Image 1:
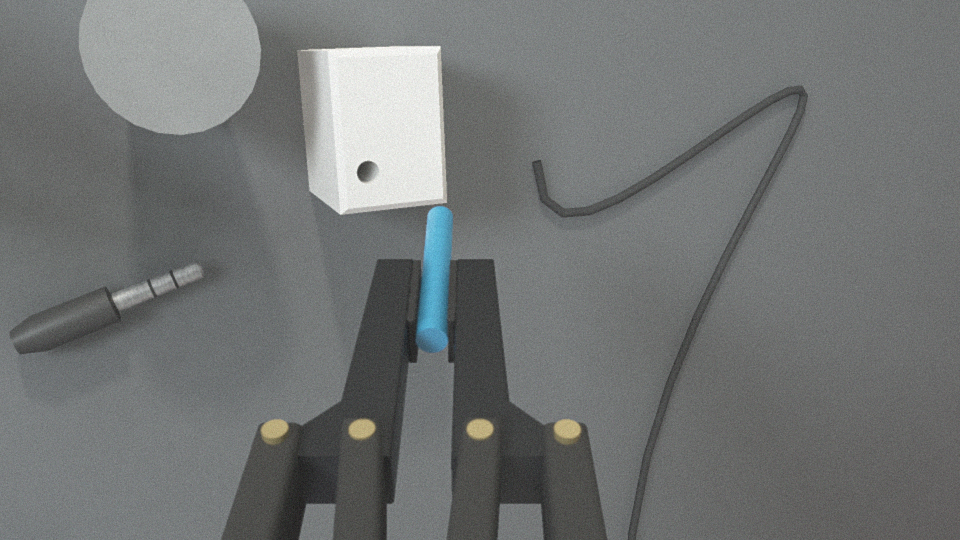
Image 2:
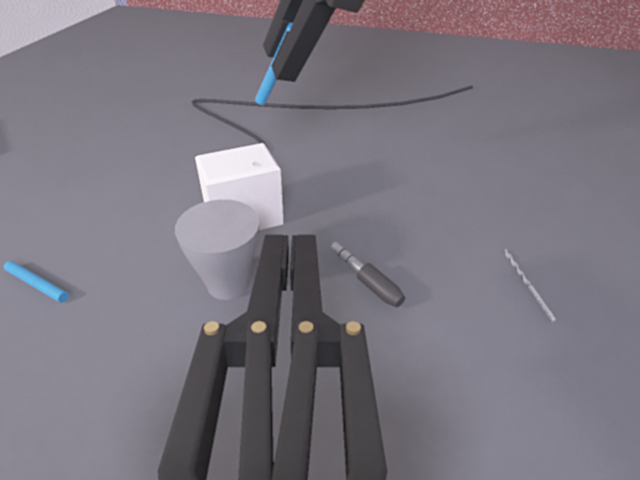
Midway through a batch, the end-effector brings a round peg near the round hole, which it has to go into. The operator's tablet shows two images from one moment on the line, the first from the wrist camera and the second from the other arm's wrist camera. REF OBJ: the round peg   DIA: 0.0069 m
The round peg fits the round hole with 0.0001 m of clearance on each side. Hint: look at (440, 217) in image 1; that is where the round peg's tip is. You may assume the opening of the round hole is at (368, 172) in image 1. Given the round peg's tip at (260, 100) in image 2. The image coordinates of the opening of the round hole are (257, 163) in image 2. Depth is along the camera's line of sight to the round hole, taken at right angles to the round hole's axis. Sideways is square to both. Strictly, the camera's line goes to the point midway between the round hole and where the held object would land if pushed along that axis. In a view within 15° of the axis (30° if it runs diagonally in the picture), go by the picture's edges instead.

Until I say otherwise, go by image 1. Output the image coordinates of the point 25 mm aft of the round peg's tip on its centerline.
(436, 269)

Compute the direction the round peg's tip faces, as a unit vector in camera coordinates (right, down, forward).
[0.00, -0.56, 0.83]

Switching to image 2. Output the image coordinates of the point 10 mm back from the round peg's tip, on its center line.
(266, 88)

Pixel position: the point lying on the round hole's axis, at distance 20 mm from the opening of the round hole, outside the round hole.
(255, 135)

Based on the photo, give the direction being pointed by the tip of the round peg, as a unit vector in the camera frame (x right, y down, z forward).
[-0.43, 0.49, 0.76]

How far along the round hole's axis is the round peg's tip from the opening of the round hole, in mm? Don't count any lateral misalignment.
37.8 mm

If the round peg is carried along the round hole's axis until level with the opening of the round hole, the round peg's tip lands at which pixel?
(264, 154)

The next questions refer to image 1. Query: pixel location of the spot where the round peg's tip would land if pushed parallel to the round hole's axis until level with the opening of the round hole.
(397, 194)

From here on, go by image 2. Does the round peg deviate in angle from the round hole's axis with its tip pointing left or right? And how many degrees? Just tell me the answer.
23° left

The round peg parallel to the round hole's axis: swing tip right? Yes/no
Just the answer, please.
yes

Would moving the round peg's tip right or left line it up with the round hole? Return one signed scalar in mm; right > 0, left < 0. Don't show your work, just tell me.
-5.3

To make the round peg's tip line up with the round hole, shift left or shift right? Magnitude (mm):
5.3 mm left

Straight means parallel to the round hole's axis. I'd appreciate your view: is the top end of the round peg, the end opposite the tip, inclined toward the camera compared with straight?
Yes

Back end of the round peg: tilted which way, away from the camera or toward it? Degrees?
Toward the camera, 18°

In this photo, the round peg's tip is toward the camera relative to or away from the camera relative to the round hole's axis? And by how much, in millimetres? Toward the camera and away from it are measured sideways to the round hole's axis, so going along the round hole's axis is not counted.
10.5 mm away
